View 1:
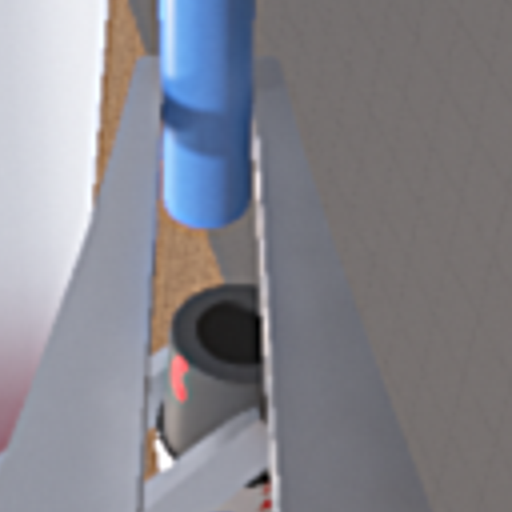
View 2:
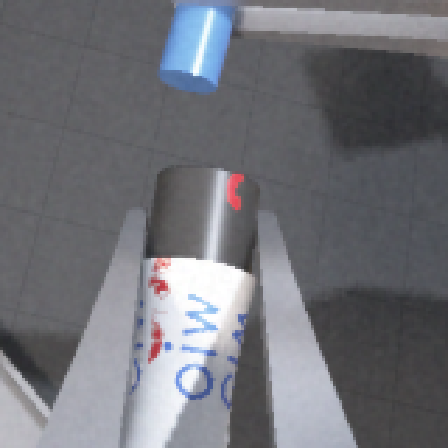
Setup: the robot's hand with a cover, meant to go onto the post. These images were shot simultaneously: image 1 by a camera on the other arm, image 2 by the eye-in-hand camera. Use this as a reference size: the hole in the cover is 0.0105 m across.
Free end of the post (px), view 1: (207, 196)
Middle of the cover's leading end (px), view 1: (241, 331)
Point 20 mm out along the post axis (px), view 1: (207, 318)
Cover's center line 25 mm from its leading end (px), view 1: (226, 490)
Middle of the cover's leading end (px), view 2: (208, 182)
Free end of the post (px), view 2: (187, 81)
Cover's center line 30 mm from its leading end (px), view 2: (182, 380)
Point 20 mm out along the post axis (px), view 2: (155, 202)
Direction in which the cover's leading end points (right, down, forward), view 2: [0.14, -0.90, 0.42]
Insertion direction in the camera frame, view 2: [0.25, -0.90, 0.35]
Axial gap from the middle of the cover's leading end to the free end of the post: 14.1 mm
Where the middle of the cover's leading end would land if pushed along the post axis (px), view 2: (229, 98)
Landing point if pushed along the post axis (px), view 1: (242, 242)

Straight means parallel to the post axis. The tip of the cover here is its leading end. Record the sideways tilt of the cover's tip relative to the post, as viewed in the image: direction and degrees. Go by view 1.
Right, 3.3°

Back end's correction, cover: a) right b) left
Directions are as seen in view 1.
a

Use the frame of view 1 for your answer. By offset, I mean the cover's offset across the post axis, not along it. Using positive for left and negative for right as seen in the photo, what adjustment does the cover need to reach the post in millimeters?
+3.9 mm

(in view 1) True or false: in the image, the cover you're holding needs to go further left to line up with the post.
True

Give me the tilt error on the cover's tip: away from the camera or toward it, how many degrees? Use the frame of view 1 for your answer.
Away from the camera, 6.6°

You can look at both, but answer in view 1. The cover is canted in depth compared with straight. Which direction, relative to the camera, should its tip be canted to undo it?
Toward the camera

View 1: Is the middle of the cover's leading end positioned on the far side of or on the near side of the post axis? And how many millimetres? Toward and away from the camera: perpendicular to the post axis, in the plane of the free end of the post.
Near side, 6.8 mm

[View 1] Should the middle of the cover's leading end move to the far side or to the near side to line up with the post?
Far side
